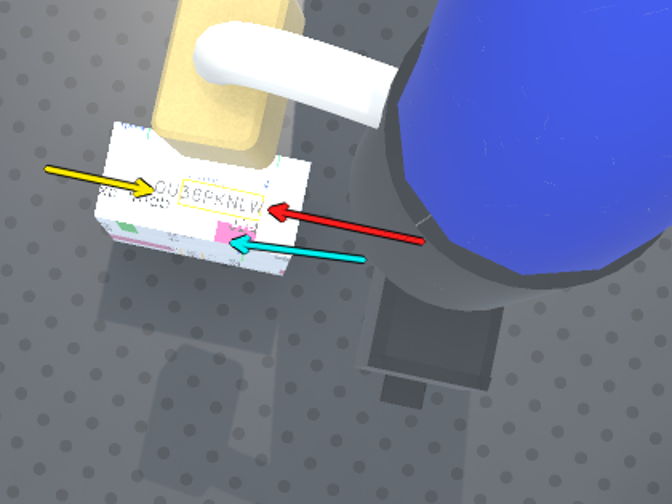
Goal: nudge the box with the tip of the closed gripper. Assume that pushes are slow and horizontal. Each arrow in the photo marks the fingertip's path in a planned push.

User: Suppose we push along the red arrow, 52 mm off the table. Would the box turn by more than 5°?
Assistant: No
